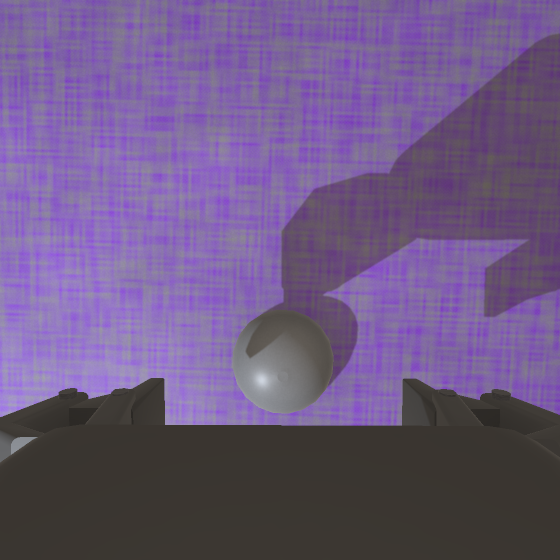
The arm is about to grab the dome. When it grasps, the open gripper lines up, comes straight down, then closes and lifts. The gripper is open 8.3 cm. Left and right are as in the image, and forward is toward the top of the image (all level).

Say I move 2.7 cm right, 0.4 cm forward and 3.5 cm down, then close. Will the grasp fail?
Yes.

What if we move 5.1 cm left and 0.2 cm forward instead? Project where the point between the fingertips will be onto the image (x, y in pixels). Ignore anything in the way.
[138, 402]

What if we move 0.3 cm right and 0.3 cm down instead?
[292, 404]
